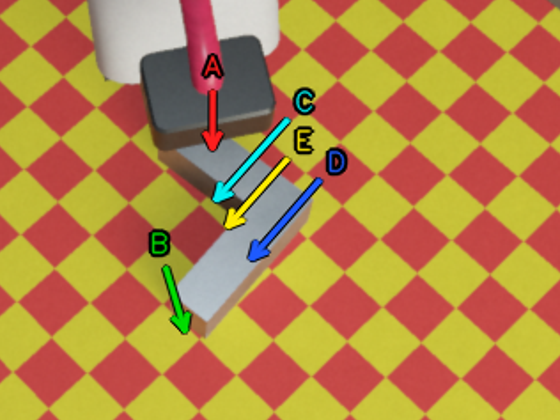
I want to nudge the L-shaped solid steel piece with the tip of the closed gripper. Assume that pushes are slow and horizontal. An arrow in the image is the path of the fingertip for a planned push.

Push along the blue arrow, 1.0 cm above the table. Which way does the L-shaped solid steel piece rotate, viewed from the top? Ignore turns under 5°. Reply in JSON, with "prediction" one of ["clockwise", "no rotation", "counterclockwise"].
{"prediction": "clockwise"}
